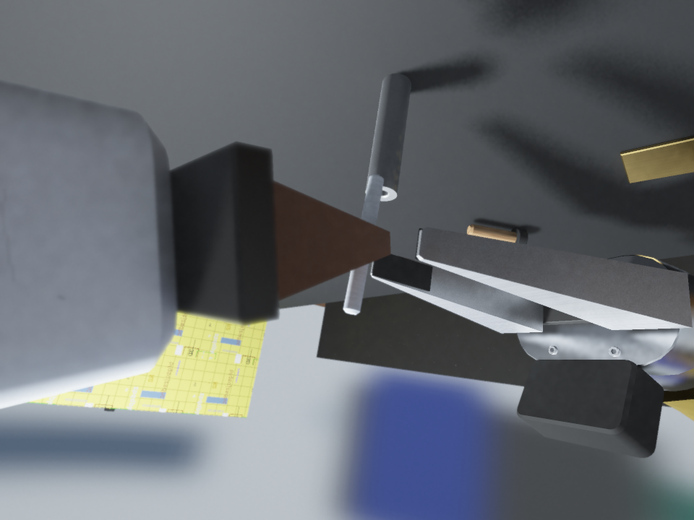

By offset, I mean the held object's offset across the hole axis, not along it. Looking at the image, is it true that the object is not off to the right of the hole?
Yes

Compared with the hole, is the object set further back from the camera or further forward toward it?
Further forward

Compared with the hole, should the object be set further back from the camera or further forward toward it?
Further back

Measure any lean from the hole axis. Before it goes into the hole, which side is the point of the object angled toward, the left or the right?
It's angled toward the right.

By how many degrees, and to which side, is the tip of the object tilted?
2° to the right

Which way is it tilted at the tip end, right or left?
right
